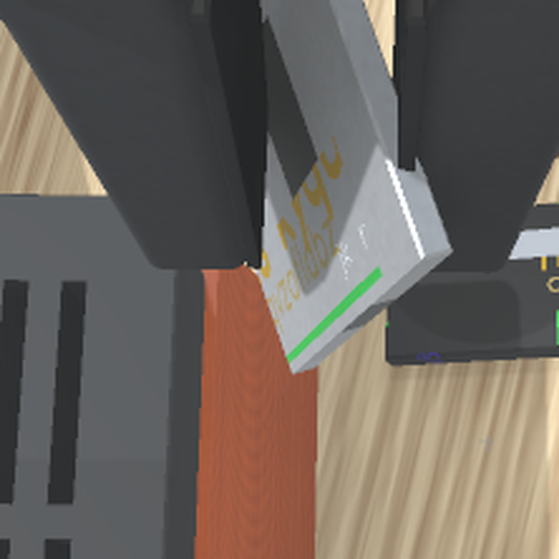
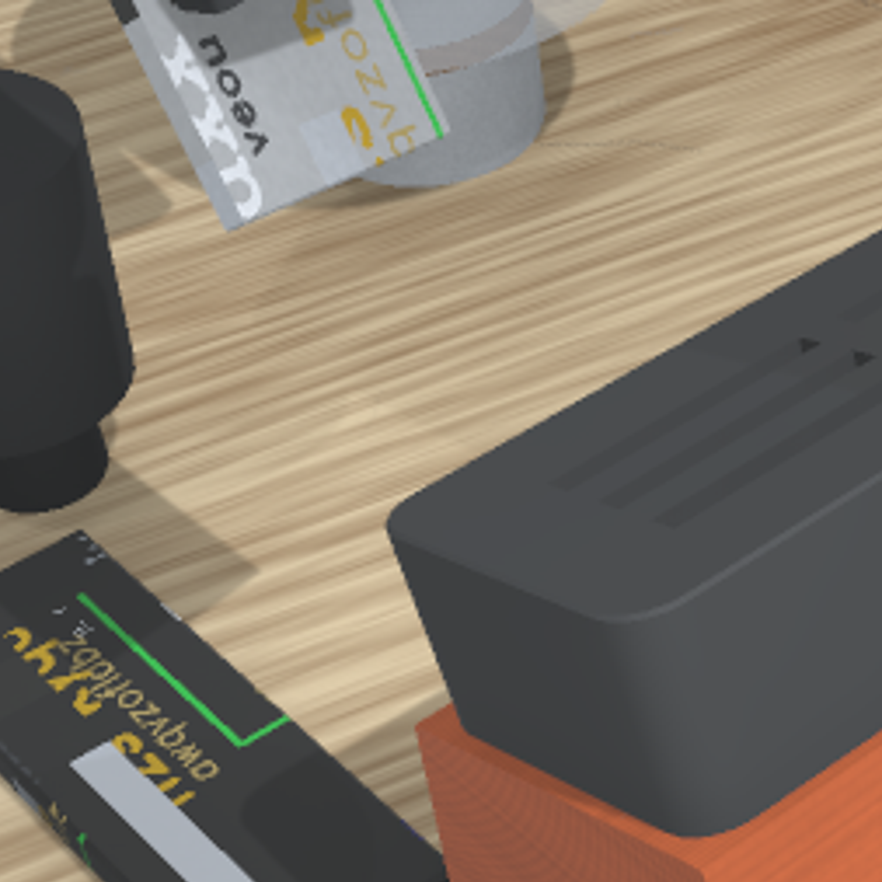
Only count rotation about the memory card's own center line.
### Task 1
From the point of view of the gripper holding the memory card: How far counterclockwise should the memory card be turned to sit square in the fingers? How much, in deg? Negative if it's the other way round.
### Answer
-21

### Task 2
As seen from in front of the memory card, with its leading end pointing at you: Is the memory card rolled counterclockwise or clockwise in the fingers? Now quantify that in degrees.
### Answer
21° clockwise

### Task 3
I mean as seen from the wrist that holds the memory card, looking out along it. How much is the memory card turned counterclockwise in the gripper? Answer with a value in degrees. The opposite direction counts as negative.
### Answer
+21

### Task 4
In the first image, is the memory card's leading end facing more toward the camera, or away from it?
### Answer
away

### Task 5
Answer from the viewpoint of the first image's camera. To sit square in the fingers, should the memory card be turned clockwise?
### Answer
yes
